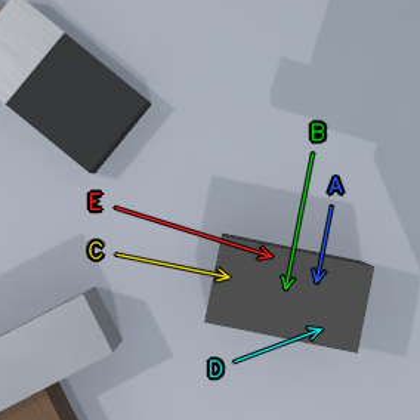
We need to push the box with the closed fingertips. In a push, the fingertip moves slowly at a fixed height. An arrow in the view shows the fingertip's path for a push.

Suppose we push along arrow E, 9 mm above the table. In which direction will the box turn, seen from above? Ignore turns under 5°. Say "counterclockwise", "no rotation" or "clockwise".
clockwise

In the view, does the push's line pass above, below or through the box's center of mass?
Above it

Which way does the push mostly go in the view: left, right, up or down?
right
